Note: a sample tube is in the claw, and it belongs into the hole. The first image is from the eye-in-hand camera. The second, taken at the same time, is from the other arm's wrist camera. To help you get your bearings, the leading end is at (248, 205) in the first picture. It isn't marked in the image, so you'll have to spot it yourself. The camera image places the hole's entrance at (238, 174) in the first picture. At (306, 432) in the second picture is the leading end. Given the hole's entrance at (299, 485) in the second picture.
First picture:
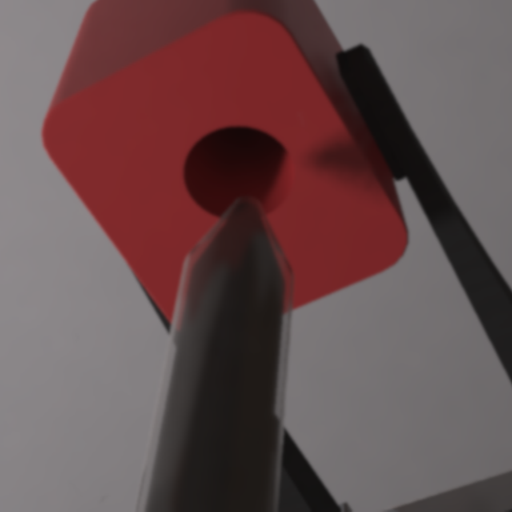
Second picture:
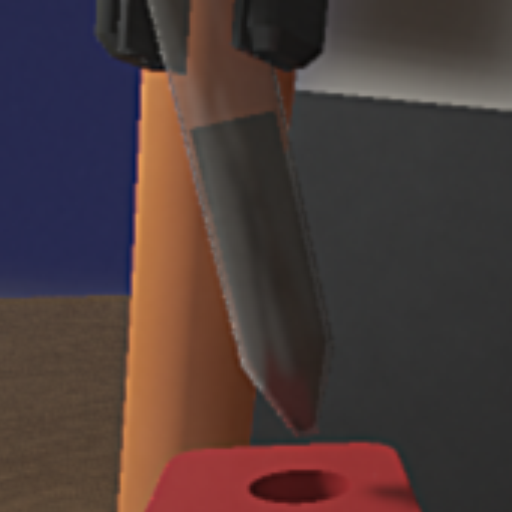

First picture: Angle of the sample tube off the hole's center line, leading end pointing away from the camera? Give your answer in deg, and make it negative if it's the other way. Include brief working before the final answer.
If it were straight, the sample tube would be seen about 34° from end-on
It's seen about 44° from end-on
Its rear end leans 44 - 34 = 10° farther from the camera, so its leading end points closer to the camera
Final answer: -10
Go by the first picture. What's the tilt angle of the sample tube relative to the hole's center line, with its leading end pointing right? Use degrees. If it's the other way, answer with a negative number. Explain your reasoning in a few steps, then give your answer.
Leading end at (248, 205)
30 mm back along its center line: (217, 428)
If it were straight, that would be at (251, 390)
The difference has a component of 35.2 px left
At about 10.78 px/mm, that's 35.2 / 10.78 = 3.3 mm
Its rear end leans asin(3.3 / 30) = 6° that way, so its leading end points right
Final answer: +6
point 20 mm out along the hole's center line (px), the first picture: (238, 272)
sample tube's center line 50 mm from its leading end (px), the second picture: (213, 38)
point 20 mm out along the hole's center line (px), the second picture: (294, 342)
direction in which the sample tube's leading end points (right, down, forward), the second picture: [0.20, 0.91, 0.36]
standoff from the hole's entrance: 7.7 mm
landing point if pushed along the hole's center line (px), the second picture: (308, 485)
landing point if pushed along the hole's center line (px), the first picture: (247, 171)
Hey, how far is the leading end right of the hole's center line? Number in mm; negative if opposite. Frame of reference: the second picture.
+1.2
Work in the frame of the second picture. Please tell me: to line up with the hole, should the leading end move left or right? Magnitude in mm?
left, 1.2 mm
